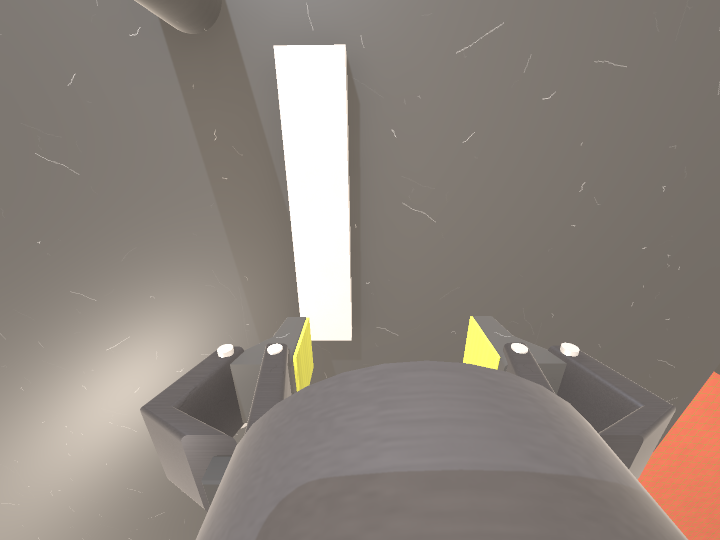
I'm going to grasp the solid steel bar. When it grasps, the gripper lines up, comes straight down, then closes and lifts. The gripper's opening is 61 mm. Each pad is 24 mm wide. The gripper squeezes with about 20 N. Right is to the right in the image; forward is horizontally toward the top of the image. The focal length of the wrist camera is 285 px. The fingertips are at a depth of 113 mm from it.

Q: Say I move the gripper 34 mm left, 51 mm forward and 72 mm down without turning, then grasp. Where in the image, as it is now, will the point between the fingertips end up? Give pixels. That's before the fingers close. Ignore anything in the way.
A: (320, 189)

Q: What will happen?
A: It's held firmly, and lifts cleanly.
